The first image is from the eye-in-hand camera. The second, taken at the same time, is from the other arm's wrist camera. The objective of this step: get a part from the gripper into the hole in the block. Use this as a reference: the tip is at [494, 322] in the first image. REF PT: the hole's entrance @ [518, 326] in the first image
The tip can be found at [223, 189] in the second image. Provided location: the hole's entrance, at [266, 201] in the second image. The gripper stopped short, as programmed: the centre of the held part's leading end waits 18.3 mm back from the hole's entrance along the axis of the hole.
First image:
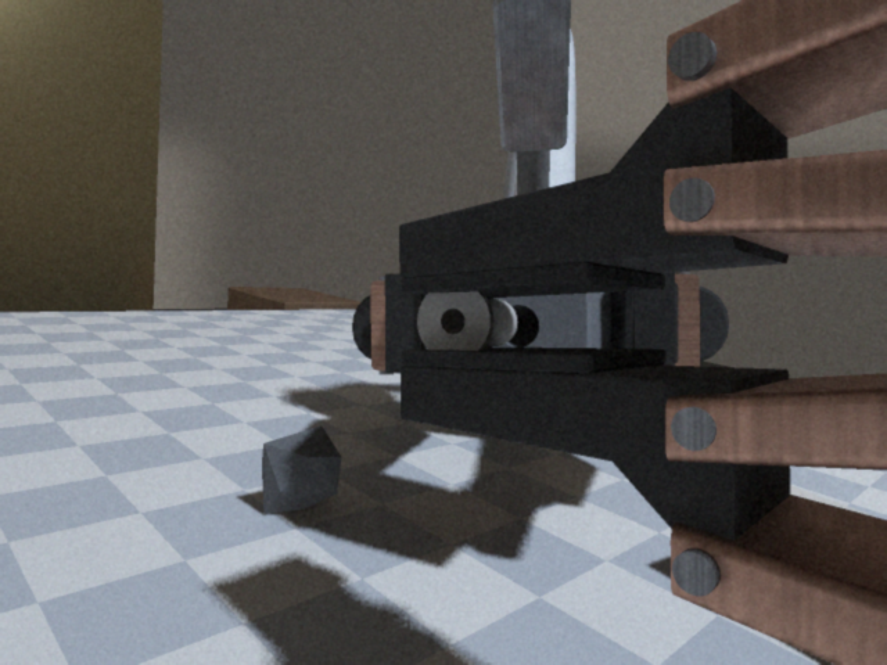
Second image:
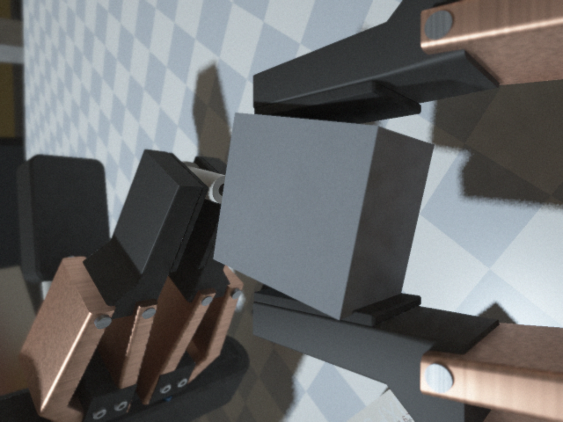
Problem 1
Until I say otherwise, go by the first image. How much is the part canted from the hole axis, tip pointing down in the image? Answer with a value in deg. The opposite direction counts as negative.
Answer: 0

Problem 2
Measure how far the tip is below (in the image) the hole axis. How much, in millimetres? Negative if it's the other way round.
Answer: -1

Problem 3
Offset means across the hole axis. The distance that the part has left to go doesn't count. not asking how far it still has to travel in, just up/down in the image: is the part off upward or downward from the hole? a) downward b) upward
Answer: b
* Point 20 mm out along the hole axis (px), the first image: [490, 325]
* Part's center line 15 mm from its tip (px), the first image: [467, 321]
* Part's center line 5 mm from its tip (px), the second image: [213, 186]
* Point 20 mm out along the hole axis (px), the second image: [222, 188]
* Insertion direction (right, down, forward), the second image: [0.73, 0.22, -0.65]
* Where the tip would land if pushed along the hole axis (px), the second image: [265, 201]
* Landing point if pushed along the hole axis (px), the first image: [519, 323]
